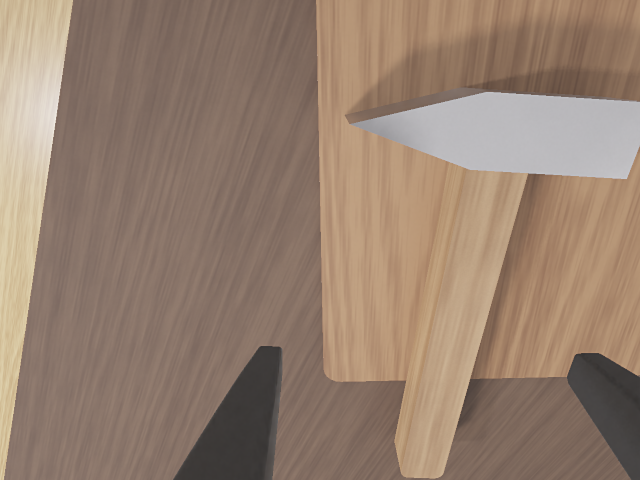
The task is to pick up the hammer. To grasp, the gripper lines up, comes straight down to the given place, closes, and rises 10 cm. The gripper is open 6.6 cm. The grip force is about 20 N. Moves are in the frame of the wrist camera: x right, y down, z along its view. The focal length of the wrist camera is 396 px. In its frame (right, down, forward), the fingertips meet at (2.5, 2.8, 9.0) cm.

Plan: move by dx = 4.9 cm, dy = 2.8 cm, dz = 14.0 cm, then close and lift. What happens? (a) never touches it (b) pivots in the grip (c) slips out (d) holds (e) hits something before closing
b

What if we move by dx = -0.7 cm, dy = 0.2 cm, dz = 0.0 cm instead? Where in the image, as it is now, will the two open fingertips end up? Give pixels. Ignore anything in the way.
(250, 369) and (538, 375)

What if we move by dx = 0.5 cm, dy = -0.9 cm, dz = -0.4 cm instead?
(302, 325) and (603, 331)
